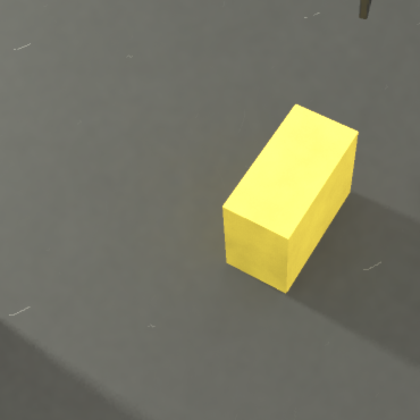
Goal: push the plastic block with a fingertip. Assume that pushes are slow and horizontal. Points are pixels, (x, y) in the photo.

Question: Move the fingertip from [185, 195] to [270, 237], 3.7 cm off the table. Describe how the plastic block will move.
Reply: It slides, and turns counterclockwise by about 30° (seen from above).
